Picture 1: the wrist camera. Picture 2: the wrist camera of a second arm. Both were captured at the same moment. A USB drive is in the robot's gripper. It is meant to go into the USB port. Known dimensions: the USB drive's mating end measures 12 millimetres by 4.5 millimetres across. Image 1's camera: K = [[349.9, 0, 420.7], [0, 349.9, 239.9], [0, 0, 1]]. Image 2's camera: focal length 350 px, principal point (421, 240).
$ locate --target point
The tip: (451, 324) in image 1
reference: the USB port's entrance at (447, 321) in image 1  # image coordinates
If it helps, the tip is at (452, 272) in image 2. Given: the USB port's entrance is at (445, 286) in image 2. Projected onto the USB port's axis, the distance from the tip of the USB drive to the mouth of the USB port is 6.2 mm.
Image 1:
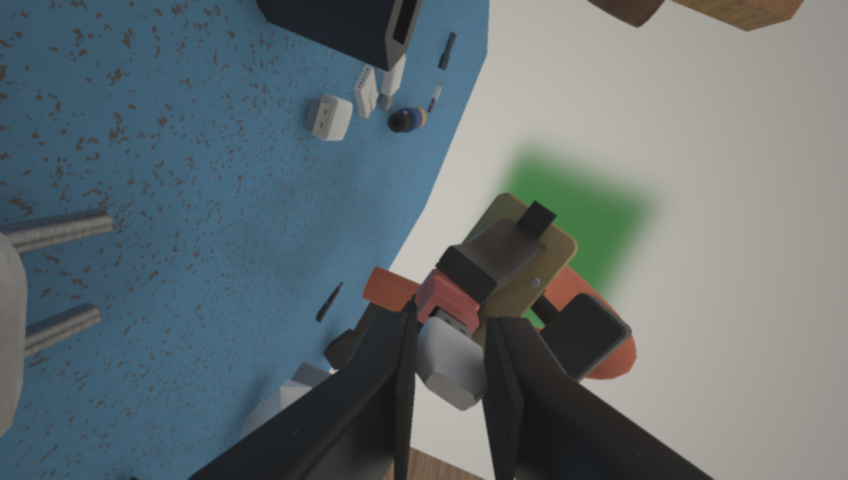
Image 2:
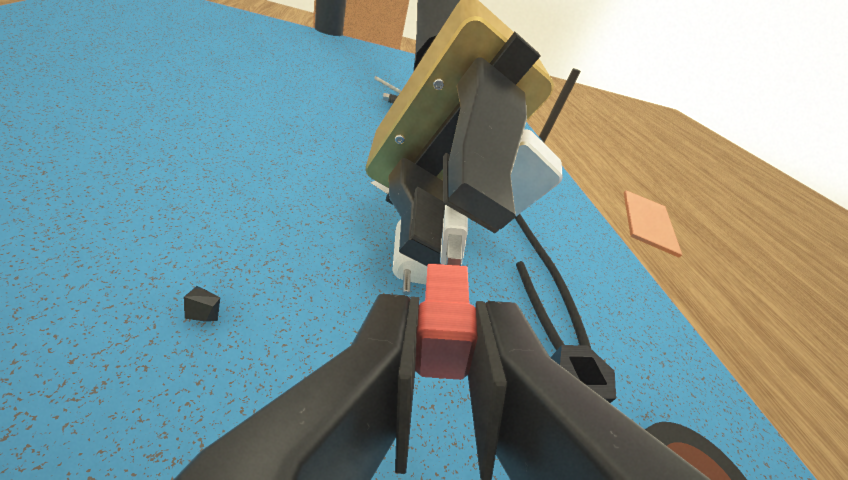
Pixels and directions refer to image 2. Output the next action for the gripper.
Swing the USB drive's tail end 3.9° towards the camera, pivoting on its tip. Move the USB drive 2.2 mm left. Then push it straight in.
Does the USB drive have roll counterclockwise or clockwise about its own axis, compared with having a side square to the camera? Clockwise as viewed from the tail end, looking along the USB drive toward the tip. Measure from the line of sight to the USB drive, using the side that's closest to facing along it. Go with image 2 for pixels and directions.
Counterclockwise
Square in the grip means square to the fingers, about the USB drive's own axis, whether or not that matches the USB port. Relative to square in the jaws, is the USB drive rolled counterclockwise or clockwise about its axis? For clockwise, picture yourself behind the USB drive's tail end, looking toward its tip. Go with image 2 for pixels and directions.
Clockwise
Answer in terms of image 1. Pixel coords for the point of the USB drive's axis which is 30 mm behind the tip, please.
(450, 376)
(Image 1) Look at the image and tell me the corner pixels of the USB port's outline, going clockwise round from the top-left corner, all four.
(436, 304), (467, 325), (458, 336), (427, 316)
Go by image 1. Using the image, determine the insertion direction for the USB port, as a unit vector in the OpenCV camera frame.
[0.06, -0.23, 0.97]
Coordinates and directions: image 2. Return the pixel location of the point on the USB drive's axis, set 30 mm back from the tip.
(454, 218)
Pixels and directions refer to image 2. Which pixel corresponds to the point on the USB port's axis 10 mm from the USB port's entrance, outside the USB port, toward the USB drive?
(445, 262)
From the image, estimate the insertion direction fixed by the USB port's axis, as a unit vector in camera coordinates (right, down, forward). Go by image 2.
[-0.06, 0.67, -0.74]
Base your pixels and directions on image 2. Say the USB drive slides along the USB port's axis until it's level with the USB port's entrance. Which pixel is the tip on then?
(452, 287)
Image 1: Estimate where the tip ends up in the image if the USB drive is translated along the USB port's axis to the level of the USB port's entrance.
(451, 315)
